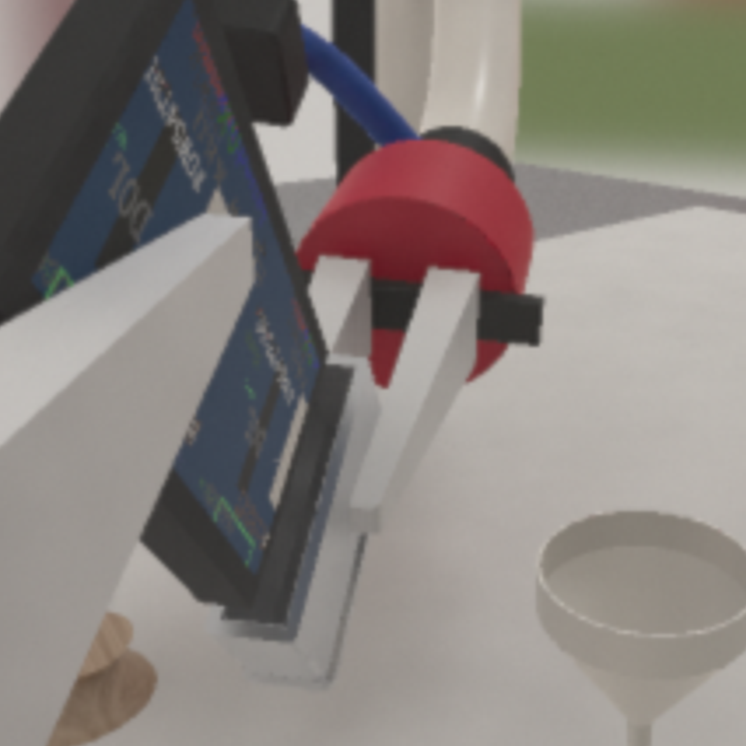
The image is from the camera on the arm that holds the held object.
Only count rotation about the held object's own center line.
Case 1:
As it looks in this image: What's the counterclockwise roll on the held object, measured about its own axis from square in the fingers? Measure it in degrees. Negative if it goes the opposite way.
-2
